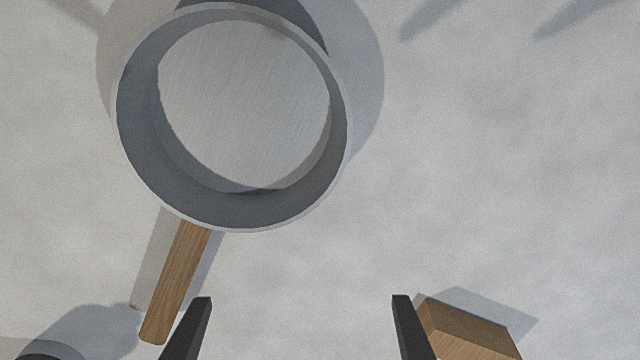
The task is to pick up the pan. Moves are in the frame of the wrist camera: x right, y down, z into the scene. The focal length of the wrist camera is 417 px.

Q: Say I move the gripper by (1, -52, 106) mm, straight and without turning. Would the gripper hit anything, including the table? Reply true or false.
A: false

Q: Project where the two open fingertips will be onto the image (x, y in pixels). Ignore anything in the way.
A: (254, 173) and (364, 171)

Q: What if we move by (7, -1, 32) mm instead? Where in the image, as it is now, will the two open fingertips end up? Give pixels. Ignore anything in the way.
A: (243, 279) and (393, 278)

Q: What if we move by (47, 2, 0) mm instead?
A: (330, 306) and (511, 305)
